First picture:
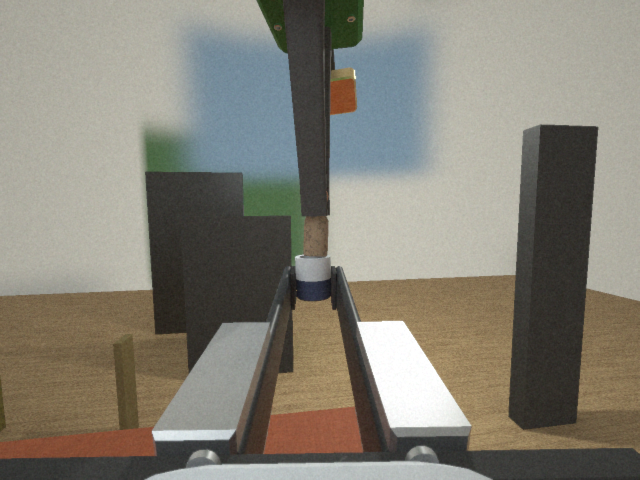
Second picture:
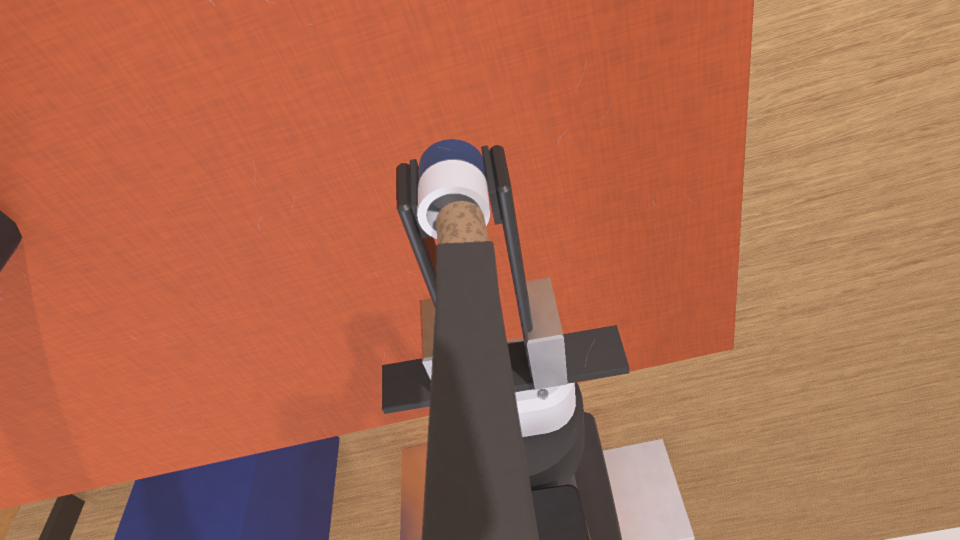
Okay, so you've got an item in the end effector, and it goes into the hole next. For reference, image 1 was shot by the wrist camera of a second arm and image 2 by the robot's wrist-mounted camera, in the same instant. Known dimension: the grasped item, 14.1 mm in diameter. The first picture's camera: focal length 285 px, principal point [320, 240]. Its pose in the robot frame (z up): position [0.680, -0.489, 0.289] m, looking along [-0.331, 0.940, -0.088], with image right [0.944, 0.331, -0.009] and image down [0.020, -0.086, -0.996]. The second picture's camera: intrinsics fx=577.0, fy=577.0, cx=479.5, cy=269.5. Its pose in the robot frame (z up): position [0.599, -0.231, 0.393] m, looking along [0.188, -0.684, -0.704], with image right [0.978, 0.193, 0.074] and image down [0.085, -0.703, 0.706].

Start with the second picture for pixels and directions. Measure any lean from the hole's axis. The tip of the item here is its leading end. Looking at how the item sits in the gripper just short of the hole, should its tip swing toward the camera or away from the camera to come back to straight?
Its tip should swing 4° toward the camera.

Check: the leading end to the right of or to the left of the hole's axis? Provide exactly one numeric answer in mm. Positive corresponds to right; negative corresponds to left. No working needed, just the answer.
1.7

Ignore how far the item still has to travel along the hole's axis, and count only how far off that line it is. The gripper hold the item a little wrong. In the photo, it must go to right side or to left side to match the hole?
Left side

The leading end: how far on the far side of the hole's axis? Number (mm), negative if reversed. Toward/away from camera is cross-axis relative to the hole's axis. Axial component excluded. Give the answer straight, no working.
1.4

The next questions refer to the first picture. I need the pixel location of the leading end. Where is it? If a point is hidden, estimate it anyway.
[315, 255]

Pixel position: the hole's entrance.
[312, 256]

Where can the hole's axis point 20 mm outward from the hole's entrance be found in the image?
[311, 222]

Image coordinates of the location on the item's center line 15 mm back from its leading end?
[316, 229]

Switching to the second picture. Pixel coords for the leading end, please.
[460, 220]

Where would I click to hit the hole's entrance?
[453, 215]

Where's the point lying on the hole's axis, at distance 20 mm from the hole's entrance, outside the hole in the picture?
[455, 264]

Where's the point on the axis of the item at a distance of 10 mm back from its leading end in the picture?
[463, 242]

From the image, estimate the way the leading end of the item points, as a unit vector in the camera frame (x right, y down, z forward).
[-0.11, -0.66, 0.74]

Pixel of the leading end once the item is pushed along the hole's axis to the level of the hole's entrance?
[460, 218]

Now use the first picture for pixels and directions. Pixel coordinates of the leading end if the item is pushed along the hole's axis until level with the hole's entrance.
[315, 256]

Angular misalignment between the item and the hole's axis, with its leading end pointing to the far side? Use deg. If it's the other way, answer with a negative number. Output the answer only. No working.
-3

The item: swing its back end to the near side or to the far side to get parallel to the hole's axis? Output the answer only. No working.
near side

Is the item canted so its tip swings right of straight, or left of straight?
Left

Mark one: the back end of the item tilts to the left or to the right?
right
